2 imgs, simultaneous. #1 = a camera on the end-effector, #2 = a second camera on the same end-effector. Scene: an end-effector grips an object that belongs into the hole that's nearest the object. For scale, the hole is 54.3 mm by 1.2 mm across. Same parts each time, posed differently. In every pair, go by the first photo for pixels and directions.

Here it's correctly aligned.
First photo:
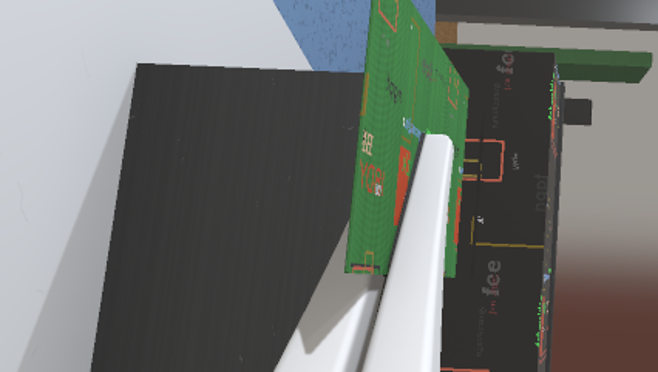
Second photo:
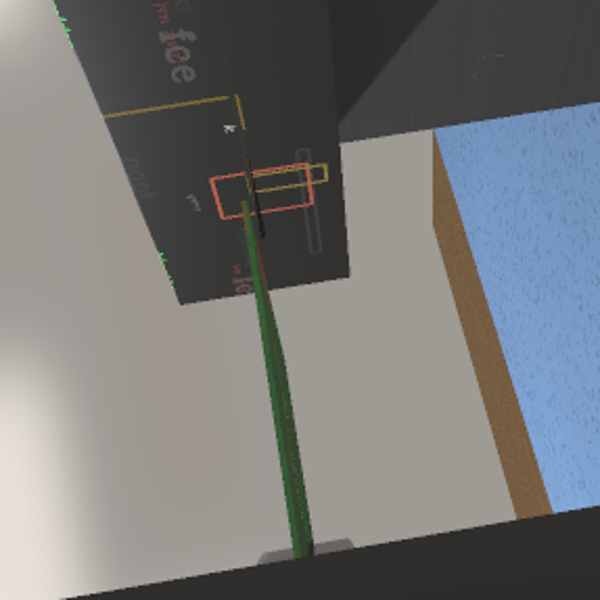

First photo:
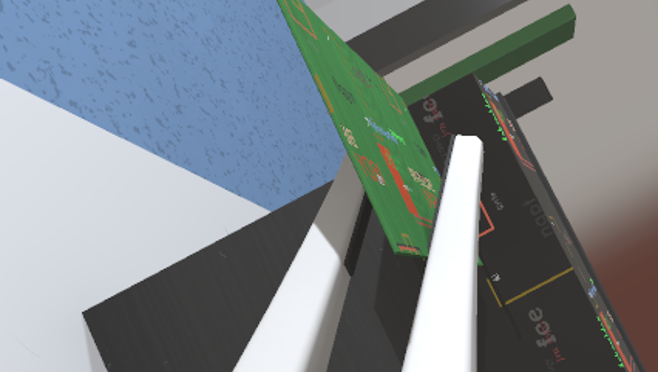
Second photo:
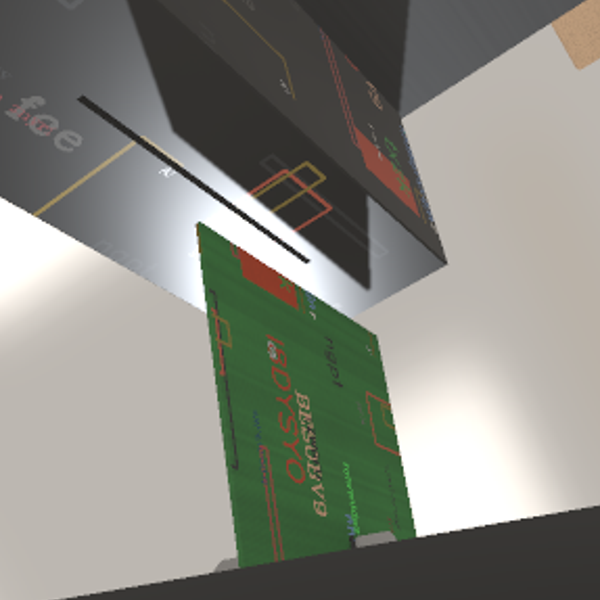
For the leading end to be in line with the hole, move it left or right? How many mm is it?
Right, 9.8 mm
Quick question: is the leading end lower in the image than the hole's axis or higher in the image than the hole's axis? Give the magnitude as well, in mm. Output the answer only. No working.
Higher, 21.2 mm
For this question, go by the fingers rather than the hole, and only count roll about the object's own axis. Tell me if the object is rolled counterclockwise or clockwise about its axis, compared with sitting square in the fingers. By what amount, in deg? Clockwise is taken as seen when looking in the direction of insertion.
Counterclockwise, 30 deg
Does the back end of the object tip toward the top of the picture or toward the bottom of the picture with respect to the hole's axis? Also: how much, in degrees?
Up, 4 deg
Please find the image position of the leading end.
[440, 180]
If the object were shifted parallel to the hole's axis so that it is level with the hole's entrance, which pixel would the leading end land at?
[446, 182]
